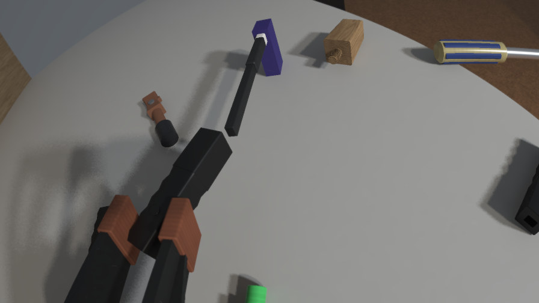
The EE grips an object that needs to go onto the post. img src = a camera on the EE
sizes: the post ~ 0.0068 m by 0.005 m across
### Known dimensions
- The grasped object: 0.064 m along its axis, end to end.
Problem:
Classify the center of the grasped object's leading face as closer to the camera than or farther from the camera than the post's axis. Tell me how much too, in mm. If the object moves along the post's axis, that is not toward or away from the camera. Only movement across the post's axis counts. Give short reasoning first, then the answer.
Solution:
Leading end at (216, 139), post at (230, 132)
Gap along the axis ≈ 3.2 mm
Pushed straight on, it lands at (218, 135)
Its miss has a component of 6.5 px farther from the camera
Scale that way ≈ 1.29 px/mm
Offset = 6.5 / 1.29 = 5.0 mm
Answer: farther, 5.0 mm
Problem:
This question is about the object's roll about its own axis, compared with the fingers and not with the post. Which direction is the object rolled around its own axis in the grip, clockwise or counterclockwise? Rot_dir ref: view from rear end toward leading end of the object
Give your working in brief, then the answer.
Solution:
Across its leading end, its midline runs from (206, 137) to (228, 142)
Square in the fingers, that would run from (205, 135) to (228, 144)
So it's rolled about 13° counterclockwise
Answer: counterclockwise
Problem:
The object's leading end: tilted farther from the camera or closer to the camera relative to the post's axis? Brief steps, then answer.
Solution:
If it were straight, the object would be seen about 52° from end-on
It's seen about 64° from end-on
Its rear end leans 64 - 52 = 12° farther from the camera, so its leading end points closer to the camera
Answer: closer
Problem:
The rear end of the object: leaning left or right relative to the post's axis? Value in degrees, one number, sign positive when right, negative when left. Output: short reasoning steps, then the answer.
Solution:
Leading end at (216, 139)
50 mm back along its center line: (159, 225)
If it were straight, that would be at (187, 233)
The difference has a component of 30.8 px left
At about 2.37 px/mm, that's 30.8 / 2.37 = 13.0 mm
Its rear end leans asin(13.0 / 50) = 15° that way, so its leading end points right
Answer: -15
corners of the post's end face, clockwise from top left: (224, 128), (232, 127), (236, 136), (229, 136)
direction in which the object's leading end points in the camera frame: [0.43, -0.75, 0.50]
